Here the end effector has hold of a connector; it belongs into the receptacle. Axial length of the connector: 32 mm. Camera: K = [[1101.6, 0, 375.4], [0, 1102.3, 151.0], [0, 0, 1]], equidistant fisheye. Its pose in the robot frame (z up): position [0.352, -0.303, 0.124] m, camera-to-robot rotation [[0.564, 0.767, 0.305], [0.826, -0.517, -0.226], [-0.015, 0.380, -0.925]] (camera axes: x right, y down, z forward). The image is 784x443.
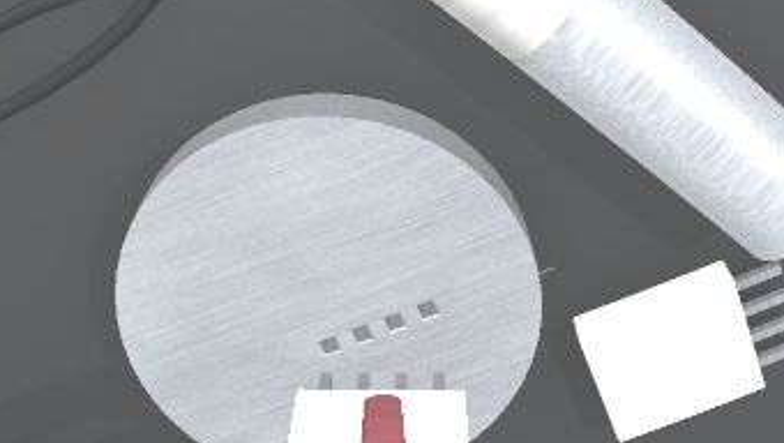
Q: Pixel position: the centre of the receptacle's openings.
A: [378, 329]

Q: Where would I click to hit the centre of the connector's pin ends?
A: [382, 377]

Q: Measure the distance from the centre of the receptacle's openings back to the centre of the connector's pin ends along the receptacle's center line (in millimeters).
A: 10.2

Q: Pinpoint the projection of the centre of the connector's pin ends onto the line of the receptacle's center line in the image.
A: [377, 368]

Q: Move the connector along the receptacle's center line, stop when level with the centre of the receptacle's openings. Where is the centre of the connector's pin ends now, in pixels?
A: [383, 337]

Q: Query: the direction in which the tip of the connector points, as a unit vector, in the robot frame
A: [0.04, -0.01, -1.00]

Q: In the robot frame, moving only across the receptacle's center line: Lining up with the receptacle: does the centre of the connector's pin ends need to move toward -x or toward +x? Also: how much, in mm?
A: 1.6 mm -x

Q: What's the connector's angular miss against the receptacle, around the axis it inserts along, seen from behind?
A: 23 degrees clockwise

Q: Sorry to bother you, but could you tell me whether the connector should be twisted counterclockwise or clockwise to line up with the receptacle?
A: Counterclockwise

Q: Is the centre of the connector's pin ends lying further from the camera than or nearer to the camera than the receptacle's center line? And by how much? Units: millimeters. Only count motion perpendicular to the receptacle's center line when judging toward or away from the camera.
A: 1.4 mm further

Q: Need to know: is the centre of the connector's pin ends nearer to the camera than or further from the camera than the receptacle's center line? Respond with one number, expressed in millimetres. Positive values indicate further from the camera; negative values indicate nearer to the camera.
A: 1.4

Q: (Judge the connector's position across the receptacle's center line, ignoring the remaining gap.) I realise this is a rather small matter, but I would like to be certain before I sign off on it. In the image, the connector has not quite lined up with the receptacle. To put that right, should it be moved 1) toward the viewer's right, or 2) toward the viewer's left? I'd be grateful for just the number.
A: 2
